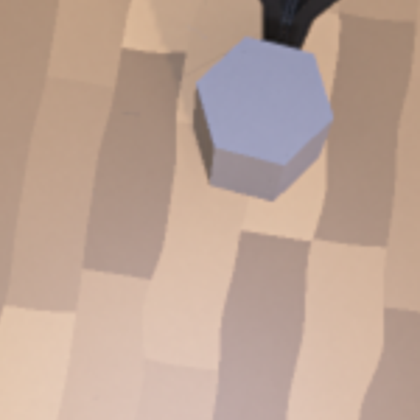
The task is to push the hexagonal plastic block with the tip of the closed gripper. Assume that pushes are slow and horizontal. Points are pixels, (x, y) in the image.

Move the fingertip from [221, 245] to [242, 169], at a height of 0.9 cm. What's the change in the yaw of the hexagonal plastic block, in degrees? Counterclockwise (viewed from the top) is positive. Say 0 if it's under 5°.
0
